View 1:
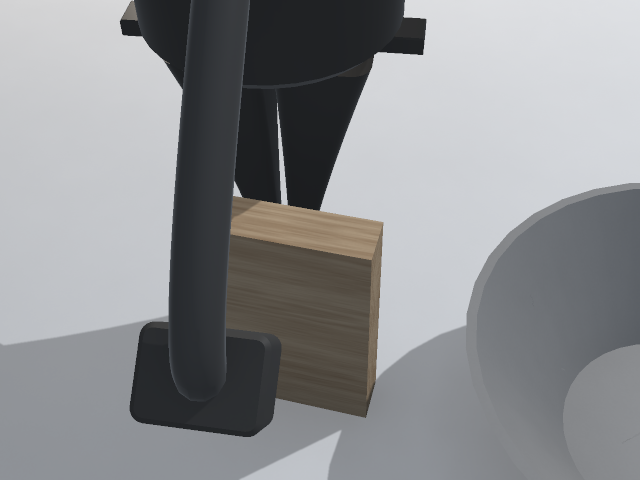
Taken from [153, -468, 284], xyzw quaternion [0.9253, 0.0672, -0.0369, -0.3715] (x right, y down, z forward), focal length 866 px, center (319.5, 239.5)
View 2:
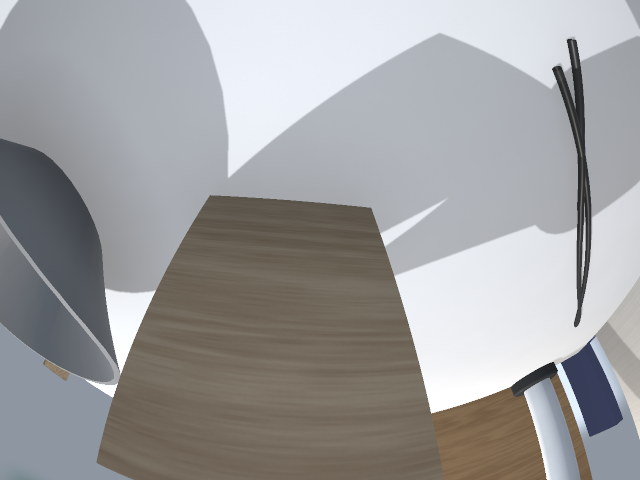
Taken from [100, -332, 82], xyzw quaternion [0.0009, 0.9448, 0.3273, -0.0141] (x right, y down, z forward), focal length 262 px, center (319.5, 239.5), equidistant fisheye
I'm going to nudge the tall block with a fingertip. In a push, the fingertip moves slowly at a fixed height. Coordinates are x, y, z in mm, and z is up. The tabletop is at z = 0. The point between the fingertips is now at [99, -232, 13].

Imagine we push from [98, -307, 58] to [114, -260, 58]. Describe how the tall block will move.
It starts to tip over.
